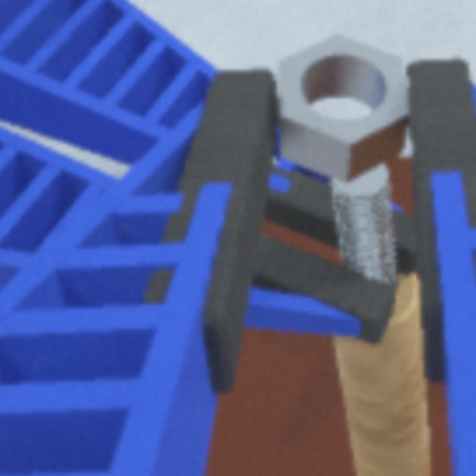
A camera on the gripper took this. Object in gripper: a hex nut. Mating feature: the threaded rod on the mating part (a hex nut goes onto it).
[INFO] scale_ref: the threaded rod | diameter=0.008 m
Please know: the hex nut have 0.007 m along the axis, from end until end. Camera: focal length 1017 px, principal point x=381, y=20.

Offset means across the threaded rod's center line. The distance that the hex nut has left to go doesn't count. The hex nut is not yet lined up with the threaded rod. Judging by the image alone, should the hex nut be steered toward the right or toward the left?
Toward the right
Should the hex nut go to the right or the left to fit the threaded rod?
It should go to the right.
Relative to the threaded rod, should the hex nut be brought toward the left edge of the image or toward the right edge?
It should be brought toward the right edge.
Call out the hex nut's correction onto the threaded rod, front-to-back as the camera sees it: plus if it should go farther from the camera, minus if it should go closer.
+15.1 mm
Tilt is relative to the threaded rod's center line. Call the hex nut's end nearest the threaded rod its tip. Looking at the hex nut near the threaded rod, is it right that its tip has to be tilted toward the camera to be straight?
Yes
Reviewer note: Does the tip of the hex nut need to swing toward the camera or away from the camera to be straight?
The tip needs to swing 5° toward the camera.
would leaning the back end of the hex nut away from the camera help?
yes
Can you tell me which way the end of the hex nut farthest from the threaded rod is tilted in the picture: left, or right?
Right
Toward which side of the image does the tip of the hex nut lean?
Left
